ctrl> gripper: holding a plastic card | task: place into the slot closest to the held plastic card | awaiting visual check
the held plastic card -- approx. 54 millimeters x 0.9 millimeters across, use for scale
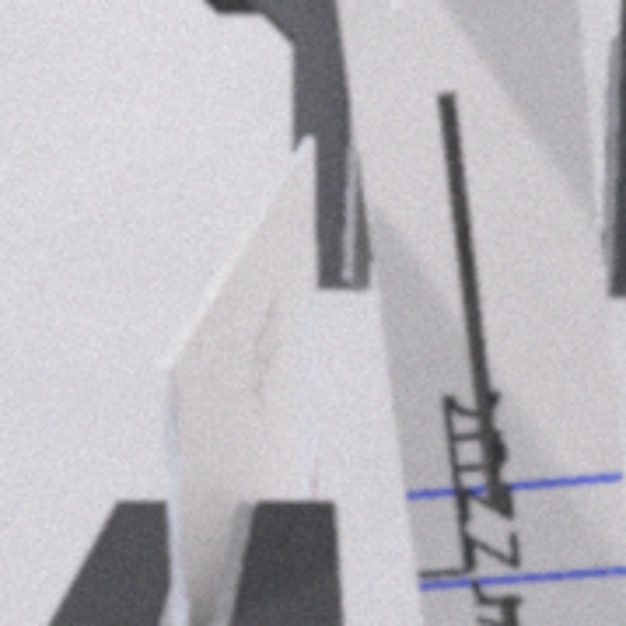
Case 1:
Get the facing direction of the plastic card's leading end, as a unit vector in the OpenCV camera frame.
[0.08, -0.31, 0.95]

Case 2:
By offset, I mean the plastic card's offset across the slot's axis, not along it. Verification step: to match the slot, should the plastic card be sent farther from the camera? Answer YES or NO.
NO

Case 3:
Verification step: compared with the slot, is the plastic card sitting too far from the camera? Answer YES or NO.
YES

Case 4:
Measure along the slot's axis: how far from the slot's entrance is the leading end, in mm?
Can't tell exactly from nearly end-on: roughly 0 to 16 mm. A look from the side would settle it.

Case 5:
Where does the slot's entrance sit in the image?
[472, 309]

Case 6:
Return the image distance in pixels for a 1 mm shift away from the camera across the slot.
7.6

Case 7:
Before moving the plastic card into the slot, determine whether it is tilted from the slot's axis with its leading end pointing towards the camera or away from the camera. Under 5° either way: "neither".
neither

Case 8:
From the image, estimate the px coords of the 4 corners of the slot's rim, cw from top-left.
[436, 94], [455, 91], [505, 508], [487, 510]

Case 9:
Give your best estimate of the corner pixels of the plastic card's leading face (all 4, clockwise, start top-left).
[306, 147], [314, 147], [320, 542], [313, 542]

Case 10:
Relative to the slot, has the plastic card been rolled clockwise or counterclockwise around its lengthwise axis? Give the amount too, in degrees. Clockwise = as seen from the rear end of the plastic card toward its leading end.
8° clockwise

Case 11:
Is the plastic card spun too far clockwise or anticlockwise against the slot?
clockwise

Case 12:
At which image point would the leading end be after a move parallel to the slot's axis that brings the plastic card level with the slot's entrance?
[324, 332]

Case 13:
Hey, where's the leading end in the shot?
[314, 353]

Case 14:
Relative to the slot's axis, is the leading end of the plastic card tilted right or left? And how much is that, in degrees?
2° left

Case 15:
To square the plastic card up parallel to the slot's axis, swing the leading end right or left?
right
